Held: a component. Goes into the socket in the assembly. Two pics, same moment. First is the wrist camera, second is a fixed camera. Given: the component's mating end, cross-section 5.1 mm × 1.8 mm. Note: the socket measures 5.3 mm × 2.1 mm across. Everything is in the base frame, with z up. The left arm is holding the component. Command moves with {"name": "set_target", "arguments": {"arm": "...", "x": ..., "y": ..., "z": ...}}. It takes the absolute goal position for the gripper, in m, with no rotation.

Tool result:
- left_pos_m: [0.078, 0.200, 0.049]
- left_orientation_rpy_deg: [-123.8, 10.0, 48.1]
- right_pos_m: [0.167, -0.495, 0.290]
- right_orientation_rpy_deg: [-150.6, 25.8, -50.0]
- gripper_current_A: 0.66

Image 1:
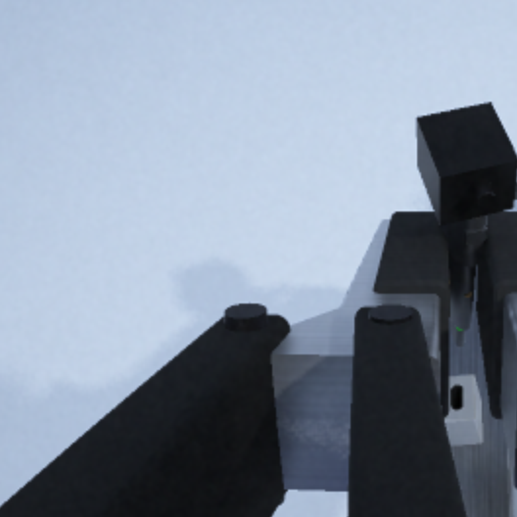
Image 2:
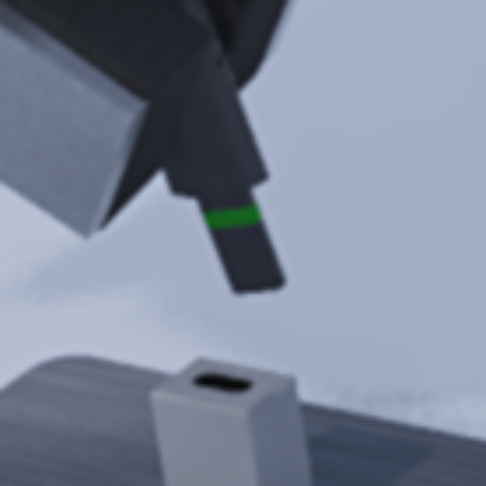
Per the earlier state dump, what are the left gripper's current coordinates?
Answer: [0.078, 0.200, 0.049]

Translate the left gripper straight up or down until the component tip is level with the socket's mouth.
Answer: {"name": "set_target", "arguments": {"arm": "left", "x": 0.078, "y": 0.200, "z": 0.038}}

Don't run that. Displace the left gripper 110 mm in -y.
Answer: {"name": "set_target", "arguments": {"arm": "left", "x": 0.078, "y": 0.090, "z": 0.049}}

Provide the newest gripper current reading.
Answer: 0.66 A
